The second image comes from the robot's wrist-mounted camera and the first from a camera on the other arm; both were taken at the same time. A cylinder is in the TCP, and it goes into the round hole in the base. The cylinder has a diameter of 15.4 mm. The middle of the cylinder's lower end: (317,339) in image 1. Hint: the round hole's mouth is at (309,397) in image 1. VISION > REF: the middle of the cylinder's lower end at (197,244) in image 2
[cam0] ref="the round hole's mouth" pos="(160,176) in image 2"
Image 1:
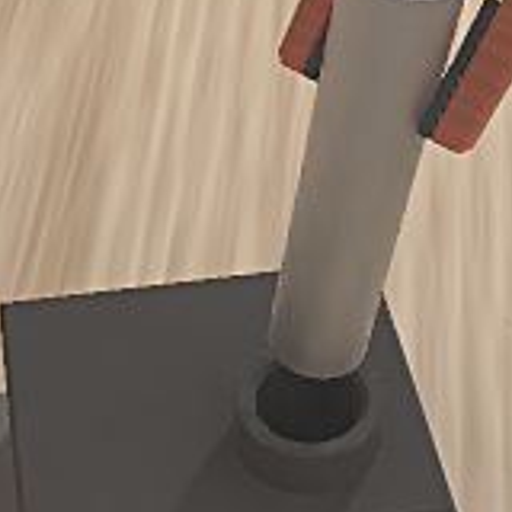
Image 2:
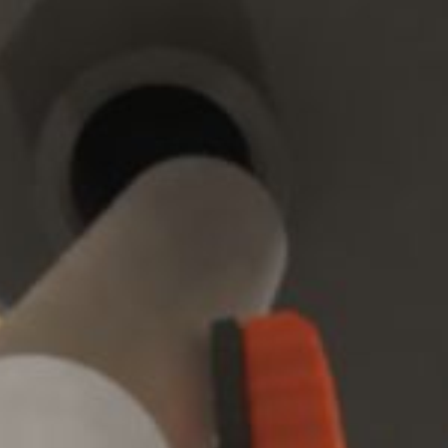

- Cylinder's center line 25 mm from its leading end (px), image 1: (343,229)
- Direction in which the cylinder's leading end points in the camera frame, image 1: [-0.08, 0.62, 0.78]
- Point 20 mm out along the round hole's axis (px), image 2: (157,209)
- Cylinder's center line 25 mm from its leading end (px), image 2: (158,306)
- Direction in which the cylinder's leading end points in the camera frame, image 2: [0.18, -0.04, 0.98]
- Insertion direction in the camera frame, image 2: [0.06, -0.02, 1.00]
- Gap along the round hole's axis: 7.0 mm
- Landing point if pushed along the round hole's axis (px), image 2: (196,231)
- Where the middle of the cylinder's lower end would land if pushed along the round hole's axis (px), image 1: (315,369)
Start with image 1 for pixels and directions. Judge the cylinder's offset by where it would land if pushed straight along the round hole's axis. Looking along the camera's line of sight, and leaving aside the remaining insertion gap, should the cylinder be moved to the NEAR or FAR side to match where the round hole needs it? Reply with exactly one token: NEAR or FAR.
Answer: NEAR
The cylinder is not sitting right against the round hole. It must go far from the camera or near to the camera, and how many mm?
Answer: Near to the camera, by 5.9 mm.
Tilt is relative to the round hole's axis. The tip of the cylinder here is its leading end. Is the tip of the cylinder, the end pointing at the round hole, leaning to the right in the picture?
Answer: No
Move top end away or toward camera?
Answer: away
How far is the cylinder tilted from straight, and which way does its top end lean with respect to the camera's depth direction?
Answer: 4 degrees, top end toward the camera
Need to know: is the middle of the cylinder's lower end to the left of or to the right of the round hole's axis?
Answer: Right
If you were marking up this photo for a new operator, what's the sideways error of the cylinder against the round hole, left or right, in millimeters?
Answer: Right, 0.7 mm
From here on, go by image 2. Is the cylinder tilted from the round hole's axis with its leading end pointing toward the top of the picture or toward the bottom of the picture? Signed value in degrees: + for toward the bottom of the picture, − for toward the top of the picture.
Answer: -1
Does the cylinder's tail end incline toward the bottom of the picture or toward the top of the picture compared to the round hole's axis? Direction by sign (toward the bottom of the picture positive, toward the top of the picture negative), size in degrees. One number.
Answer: 1
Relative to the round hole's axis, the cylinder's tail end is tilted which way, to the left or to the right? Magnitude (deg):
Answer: 7° left
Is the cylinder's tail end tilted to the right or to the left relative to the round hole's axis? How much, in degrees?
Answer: 7° left
